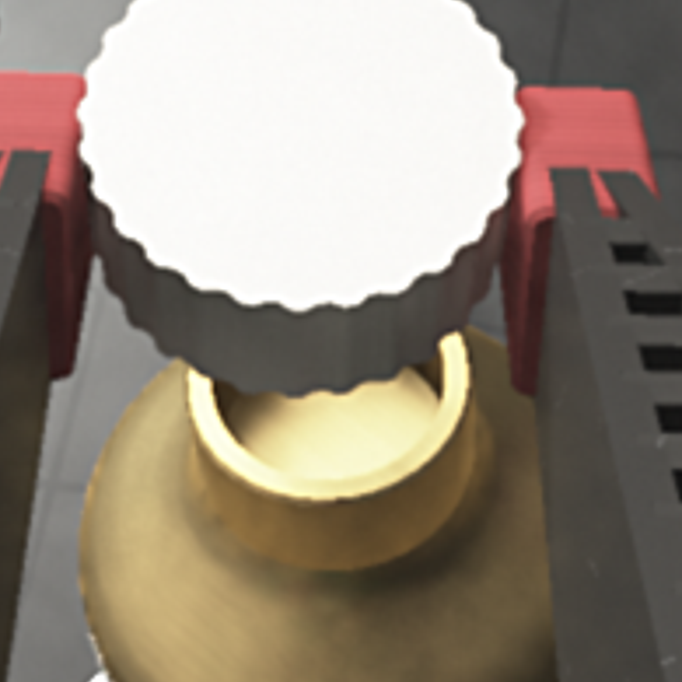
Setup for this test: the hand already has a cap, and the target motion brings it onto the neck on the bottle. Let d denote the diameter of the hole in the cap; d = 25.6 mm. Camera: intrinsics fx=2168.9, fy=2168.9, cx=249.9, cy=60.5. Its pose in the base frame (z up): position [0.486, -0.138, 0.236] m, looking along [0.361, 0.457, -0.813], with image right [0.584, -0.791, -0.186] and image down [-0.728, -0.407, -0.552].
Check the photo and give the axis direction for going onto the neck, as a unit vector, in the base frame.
[-0.15, 0.01, -0.99]

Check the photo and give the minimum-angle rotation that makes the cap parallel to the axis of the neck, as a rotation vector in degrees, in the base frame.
[-7, 1, 1]

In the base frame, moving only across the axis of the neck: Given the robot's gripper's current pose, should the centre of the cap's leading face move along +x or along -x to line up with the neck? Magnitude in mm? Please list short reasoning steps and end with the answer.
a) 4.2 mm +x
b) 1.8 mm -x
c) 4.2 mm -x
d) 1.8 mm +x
Move right ≈ 0.9 mm, along [0.66, -0.75, -0.11]
Move to the far side ≈ 4.9 mm, along [0.74, 0.67, -0.10]
x: 0.9 × 0.66 + 4.9 × 0.74 = 4.2 mm
Answer: a

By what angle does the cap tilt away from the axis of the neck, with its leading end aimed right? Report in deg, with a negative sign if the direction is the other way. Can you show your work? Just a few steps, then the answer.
Leading end at [297, 212]
10 mm back along its center line: [299, 135]
If it were straight, that would be at [287, 125]
The difference has a component of 11.4 px right
At about 14.63 px/mm, that's 11.4 / 14.63 = 0.8 mm
Its rear end leans asin(0.8 / 10) = 5° that way, so its leading end points left
Answer: -5

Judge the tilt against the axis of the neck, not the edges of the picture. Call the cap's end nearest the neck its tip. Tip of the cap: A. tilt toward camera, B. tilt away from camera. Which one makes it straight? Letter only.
A

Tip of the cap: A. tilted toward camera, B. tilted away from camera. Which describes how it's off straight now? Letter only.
B

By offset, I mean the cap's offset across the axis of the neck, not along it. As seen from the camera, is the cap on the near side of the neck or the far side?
near

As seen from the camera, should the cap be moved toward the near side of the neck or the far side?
far

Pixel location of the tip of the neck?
[327, 374]

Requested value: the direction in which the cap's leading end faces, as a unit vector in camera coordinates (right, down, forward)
[0.00, 0.58, 0.81]

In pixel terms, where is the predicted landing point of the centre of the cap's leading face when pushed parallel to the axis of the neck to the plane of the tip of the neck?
[322, 425]

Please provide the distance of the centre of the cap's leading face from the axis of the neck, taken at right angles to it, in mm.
5.0 mm
